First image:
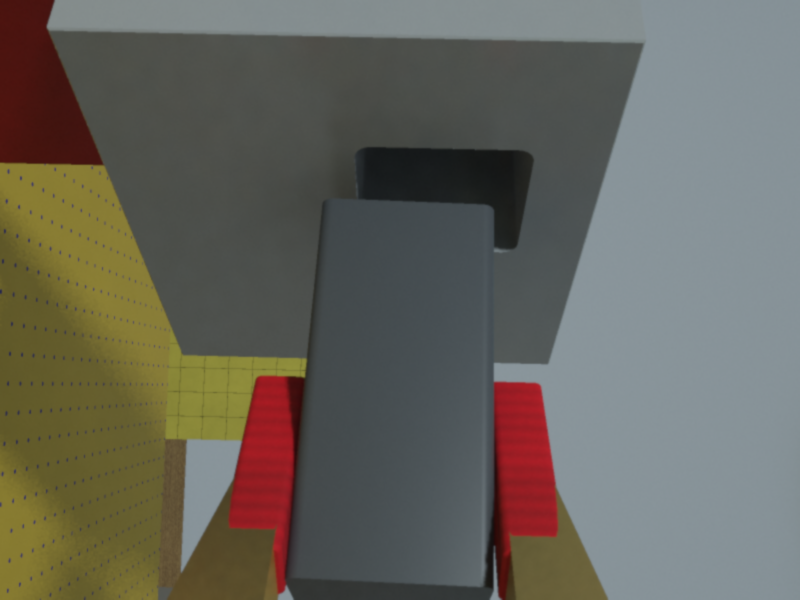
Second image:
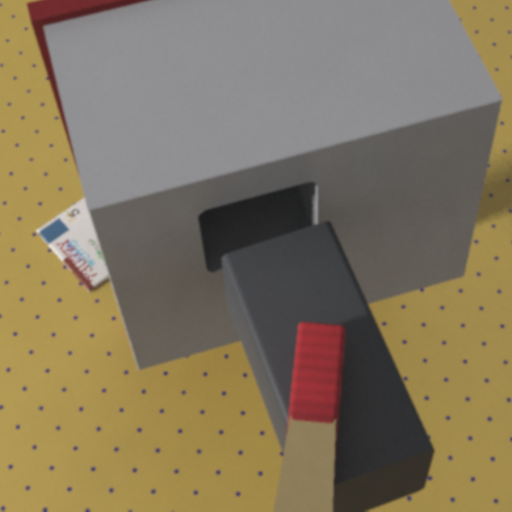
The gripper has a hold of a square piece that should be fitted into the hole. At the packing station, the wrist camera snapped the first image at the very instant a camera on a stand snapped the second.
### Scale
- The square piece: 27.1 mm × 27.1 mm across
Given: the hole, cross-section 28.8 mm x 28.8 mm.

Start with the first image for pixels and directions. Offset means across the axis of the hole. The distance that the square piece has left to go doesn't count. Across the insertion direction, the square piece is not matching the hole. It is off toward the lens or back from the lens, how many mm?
Back from the lens, 1.7 mm.
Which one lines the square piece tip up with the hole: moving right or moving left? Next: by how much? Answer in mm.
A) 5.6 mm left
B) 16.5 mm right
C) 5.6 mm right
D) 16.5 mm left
C
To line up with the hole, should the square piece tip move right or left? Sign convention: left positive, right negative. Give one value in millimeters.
-5.6
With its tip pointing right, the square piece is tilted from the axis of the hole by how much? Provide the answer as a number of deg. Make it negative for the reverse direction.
1.2
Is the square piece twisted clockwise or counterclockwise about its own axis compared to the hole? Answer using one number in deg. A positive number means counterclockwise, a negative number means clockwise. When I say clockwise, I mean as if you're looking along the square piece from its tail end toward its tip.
-0.1
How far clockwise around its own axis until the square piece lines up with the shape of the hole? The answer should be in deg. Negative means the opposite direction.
-0.1
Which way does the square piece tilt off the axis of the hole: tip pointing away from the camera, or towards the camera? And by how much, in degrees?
towards, 3.0°
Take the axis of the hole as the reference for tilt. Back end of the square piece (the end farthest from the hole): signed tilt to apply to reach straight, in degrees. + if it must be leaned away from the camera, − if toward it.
-3.0°
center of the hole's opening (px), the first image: (441, 203)
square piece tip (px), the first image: (407, 246)
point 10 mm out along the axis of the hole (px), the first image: (440, 252)
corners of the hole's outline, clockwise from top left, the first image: (353, 146), (535, 150), (516, 252), (359, 248)
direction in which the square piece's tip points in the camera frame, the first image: [0.05, -0.88, 0.47]
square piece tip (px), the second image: (277, 265)
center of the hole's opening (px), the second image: (260, 228)
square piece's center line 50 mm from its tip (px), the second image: (356, 455)
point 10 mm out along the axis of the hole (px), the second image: (272, 263)
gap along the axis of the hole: 7.9 mm
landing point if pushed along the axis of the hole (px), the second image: (268, 238)
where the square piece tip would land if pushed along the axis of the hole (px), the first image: (408, 209)
